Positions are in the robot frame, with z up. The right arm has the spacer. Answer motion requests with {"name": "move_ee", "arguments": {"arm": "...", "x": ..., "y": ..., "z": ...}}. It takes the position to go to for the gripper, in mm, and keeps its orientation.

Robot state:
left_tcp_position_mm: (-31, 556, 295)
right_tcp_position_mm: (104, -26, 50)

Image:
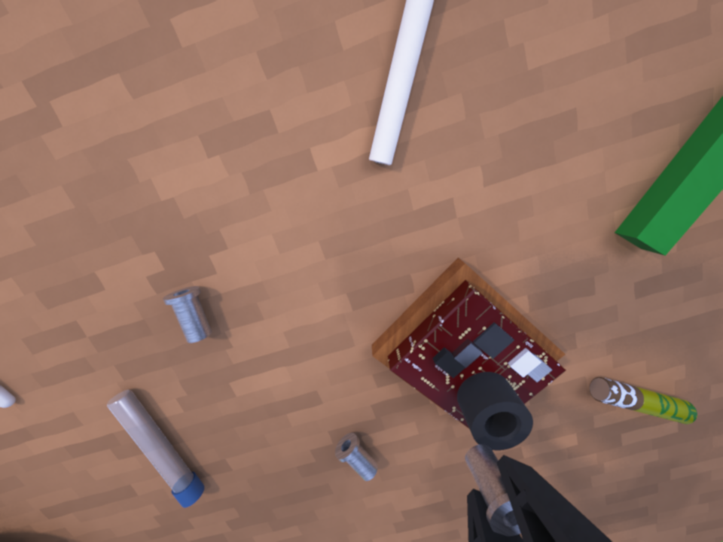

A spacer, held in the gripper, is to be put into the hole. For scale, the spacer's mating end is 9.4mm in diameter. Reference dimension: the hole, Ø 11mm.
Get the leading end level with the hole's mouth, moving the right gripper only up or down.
{"name": "move_ee", "arguments": {"arm": "right", "x": 104, "y": -26, "z": 44}}
